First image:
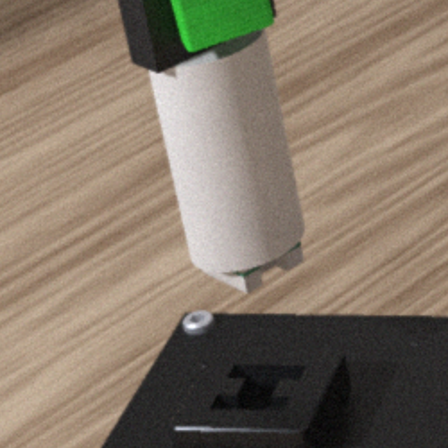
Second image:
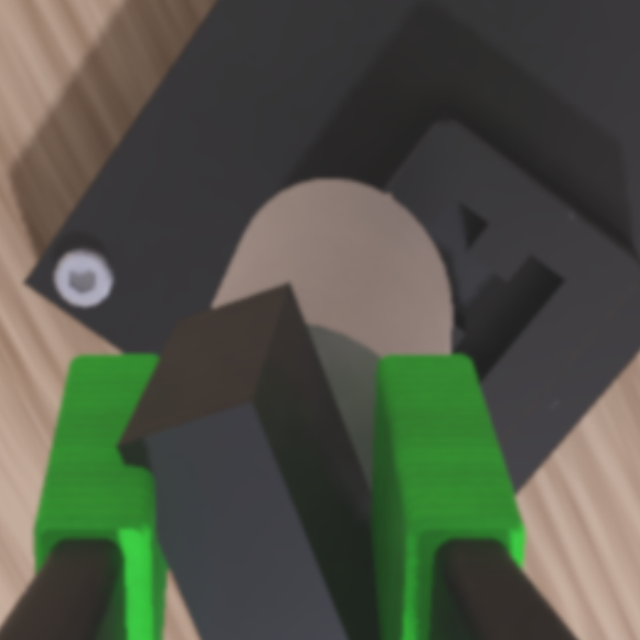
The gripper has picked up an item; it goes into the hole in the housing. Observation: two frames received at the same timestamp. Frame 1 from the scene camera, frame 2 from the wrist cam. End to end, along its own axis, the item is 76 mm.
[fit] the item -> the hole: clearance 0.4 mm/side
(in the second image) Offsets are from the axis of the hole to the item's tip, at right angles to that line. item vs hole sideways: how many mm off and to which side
12.5 mm, left
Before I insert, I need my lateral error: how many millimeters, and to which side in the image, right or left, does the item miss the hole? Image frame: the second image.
12.5 mm, left
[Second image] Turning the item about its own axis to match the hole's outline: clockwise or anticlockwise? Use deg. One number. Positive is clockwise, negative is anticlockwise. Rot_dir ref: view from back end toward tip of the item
-33
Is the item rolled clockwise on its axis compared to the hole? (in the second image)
Yes
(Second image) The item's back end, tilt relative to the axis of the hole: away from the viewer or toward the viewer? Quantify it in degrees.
0°
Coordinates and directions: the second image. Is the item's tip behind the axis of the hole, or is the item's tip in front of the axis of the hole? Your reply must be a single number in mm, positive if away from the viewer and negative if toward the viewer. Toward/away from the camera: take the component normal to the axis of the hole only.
-6.3
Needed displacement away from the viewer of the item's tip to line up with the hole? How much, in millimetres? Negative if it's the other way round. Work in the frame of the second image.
6.3
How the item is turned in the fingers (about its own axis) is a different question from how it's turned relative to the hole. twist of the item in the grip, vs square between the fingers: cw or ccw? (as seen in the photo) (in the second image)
ccw
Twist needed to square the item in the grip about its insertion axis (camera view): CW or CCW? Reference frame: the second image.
CW
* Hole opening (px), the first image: [258, 387]
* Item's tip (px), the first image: [253, 268]
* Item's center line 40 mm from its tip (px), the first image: [216, 91]
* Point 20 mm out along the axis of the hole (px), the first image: [241, 302]
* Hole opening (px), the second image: [466, 293]
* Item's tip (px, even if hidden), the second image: [345, 283]
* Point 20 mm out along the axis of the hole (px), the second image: [470, 349]
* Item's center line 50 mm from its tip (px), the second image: [304, 471]
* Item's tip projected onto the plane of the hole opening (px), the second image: [353, 235]
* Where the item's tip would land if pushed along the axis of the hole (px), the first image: [269, 347]
